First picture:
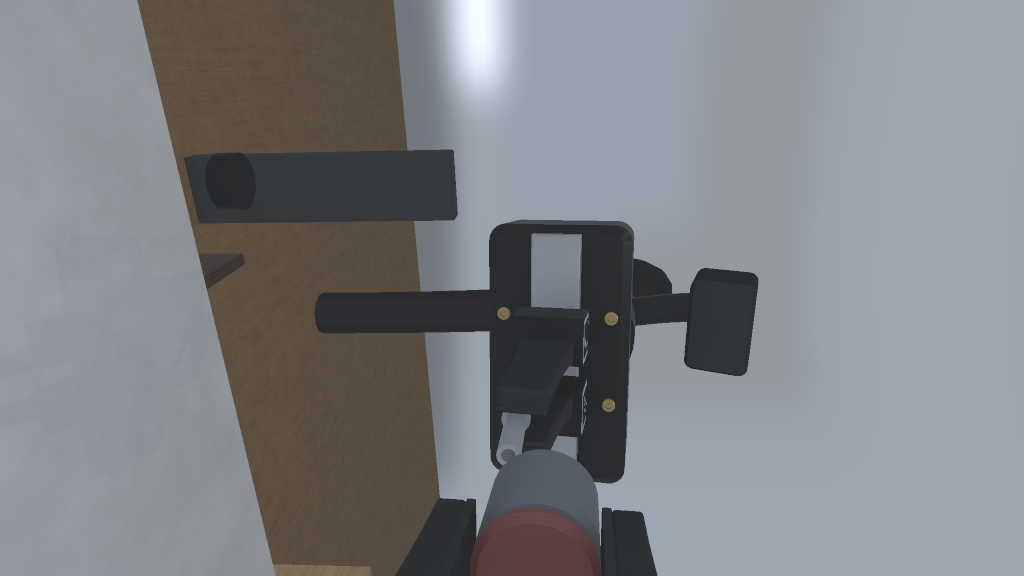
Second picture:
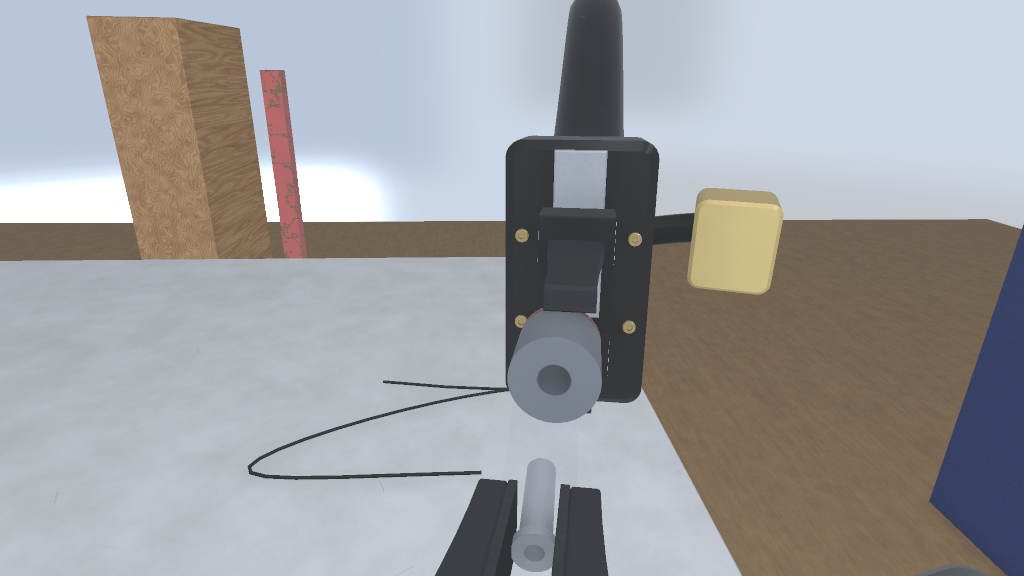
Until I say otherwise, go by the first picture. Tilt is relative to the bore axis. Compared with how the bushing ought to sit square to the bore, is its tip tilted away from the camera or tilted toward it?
Away from the camera
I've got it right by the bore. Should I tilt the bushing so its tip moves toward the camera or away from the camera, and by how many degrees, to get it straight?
Tip toward the camera, 2°
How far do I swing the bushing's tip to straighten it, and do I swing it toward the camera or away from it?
2°, toward the camera
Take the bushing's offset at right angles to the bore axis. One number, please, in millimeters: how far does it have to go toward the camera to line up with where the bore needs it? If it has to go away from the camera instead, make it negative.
+2.9 mm
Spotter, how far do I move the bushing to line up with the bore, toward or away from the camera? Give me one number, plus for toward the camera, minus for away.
+2.9 mm
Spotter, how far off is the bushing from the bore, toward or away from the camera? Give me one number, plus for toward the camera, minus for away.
-2.9 mm
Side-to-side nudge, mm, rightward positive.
10.1 mm
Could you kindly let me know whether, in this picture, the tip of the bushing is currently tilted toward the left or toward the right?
The tip is tilted toward the right.
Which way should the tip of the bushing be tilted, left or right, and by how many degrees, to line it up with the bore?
Left, 2 degrees
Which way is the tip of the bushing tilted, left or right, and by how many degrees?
Right, 2 degrees
